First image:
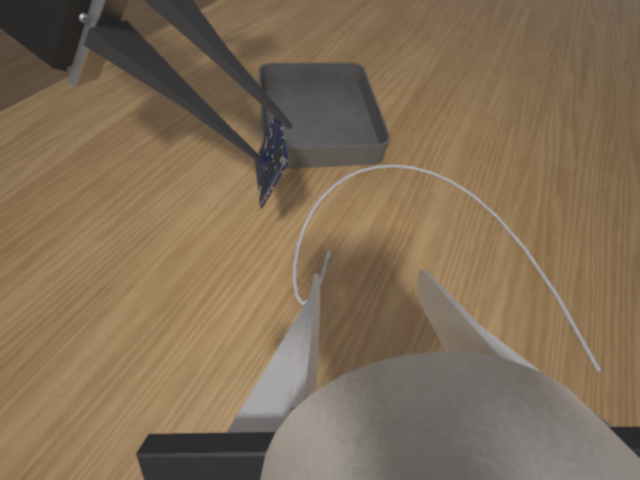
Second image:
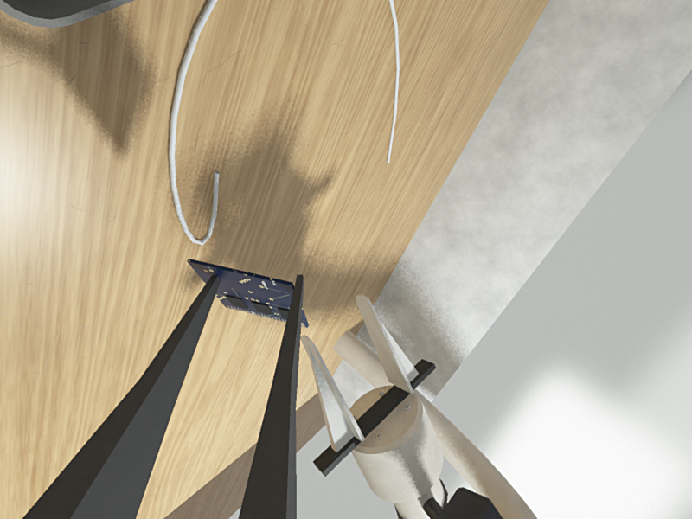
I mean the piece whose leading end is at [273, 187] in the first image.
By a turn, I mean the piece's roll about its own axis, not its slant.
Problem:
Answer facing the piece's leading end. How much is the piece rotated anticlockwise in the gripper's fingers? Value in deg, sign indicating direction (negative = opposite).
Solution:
15
